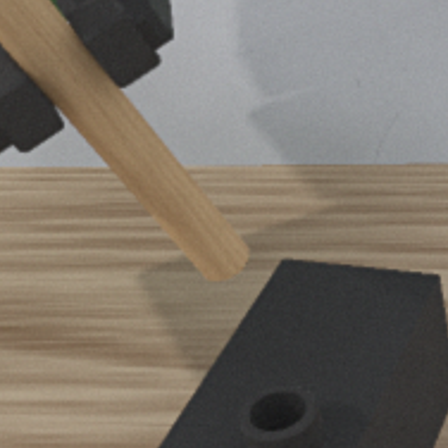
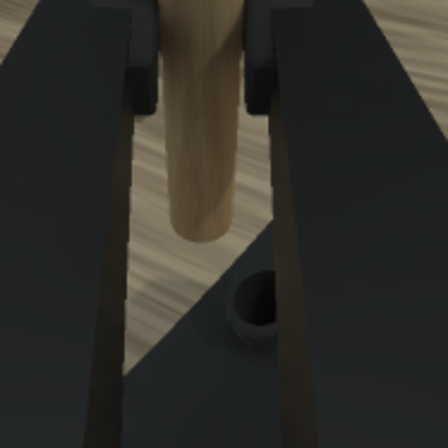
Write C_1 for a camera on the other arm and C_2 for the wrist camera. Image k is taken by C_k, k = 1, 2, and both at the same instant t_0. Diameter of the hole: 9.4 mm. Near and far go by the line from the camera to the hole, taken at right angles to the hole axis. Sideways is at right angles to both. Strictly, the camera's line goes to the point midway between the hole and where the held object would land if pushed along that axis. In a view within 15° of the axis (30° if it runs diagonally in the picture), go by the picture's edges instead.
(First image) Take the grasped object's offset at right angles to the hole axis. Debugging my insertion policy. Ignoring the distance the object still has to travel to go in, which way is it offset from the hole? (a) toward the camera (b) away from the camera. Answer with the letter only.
b

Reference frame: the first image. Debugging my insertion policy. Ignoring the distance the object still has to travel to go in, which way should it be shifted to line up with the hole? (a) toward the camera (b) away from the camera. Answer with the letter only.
a

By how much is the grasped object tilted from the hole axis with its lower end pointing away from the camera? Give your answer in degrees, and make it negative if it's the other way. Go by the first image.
2

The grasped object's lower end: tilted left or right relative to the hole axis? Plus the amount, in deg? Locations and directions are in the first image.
right, 18 deg

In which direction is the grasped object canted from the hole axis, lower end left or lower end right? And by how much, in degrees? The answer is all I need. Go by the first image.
right, 18 deg
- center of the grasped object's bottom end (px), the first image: (228, 264)
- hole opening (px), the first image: (277, 411)
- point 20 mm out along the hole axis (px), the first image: (248, 317)
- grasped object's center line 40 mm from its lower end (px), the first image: (43, 43)
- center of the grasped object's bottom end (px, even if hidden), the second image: (201, 219)
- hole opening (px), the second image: (264, 297)
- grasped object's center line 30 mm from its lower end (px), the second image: (201, 63)
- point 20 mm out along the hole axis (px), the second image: (223, 236)
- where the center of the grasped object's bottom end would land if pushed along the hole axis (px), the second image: (264, 310)
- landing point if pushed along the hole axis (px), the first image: (273, 403)

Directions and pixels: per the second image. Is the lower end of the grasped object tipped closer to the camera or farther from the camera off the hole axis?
farther
